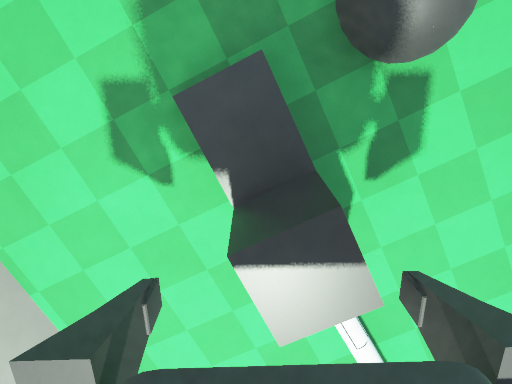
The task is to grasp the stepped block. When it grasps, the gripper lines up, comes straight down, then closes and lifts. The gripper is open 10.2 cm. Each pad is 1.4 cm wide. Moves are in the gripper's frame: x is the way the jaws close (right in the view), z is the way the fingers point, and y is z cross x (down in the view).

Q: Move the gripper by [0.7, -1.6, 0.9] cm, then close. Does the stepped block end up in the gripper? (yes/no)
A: yes
